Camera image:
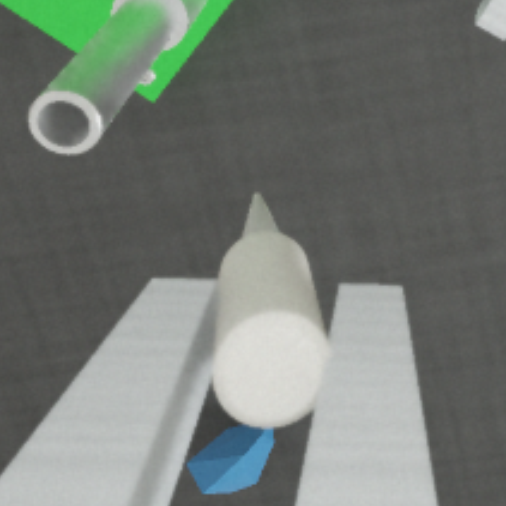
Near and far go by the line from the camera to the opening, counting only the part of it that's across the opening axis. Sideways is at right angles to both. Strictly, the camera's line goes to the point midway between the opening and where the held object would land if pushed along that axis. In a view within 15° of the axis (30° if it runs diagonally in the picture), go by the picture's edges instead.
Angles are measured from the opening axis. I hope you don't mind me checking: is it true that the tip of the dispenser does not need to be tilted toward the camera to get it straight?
No
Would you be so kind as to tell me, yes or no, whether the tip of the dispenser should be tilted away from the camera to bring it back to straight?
No
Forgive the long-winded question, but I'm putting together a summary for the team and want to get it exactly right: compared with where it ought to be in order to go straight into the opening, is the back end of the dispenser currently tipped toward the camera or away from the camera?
Toward
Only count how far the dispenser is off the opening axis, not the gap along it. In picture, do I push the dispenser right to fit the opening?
No
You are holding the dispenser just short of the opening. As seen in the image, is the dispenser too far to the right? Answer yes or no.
Yes
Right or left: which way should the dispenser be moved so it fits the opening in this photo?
left
